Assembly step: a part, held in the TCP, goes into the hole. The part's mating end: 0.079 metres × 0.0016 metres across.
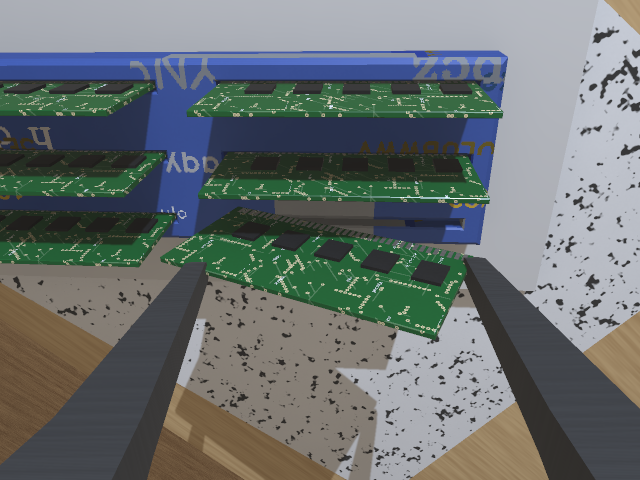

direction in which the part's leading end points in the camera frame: [0.45, -0.43, 0.78]
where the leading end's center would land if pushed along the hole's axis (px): (346, 205)
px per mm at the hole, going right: 2.9
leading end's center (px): (344, 230)
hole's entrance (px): (344, 221)

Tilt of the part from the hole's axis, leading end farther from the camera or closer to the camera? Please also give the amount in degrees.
closer, 1°
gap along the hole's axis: 19 mm

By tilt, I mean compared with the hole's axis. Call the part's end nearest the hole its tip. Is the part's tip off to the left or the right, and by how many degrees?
The right, 22°

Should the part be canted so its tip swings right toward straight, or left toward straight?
Left
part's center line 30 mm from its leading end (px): (297, 277)

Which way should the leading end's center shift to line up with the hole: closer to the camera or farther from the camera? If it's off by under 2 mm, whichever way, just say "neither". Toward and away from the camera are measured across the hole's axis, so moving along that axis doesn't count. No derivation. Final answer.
farther

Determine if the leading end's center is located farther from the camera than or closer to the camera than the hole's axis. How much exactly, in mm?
closer, 6 mm
